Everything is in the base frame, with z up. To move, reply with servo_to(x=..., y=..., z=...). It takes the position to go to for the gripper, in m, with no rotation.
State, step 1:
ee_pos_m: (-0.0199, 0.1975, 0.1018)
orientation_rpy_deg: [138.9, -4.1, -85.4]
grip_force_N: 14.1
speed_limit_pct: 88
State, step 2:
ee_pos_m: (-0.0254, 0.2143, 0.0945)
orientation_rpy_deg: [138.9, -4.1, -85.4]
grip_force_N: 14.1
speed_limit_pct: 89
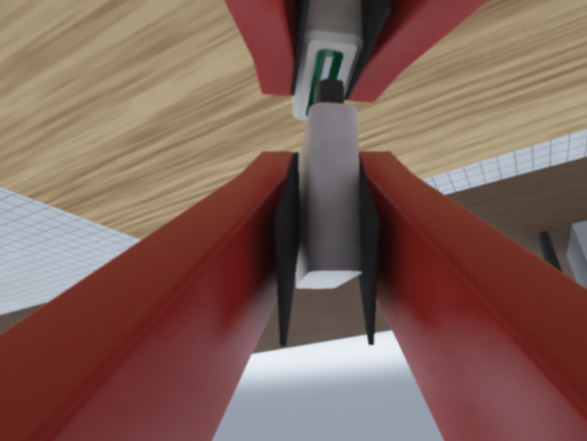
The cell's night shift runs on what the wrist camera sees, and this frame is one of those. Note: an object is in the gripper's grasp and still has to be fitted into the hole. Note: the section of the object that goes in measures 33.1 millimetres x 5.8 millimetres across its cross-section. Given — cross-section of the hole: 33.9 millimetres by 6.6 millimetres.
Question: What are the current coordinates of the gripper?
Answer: (-0.0254, 0.2143, 0.0945)

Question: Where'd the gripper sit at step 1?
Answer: (-0.0199, 0.1975, 0.1018)
